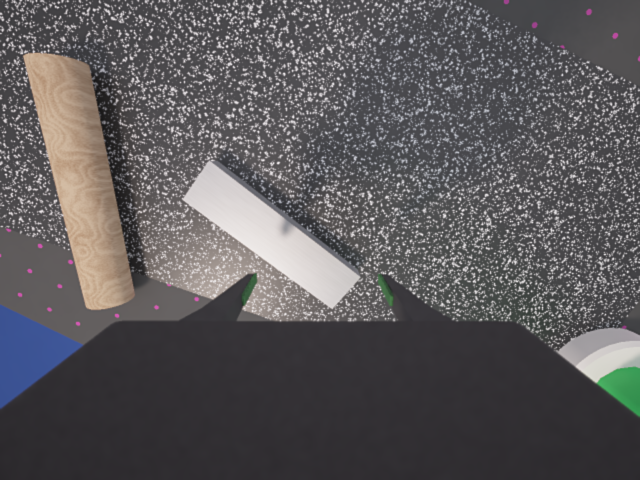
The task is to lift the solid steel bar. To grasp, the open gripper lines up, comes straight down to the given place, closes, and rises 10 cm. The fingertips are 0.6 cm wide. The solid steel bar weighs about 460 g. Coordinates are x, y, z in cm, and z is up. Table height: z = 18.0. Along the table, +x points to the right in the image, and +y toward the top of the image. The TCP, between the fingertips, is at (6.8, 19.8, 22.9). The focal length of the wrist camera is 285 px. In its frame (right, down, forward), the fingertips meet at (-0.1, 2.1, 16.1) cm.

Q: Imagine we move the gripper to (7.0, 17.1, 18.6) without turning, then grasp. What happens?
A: It slips out as the fingers close.

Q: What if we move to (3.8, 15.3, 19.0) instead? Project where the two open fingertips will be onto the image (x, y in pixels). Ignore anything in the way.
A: (230, 314) and (323, 314)

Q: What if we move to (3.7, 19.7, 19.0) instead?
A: (224, 258) and (322, 258)

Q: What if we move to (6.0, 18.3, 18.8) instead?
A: (259, 276) and (354, 276)

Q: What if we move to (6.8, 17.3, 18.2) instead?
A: (272, 286) and (363, 286)

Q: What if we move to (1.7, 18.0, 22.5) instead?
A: (175, 304) and (290, 304)
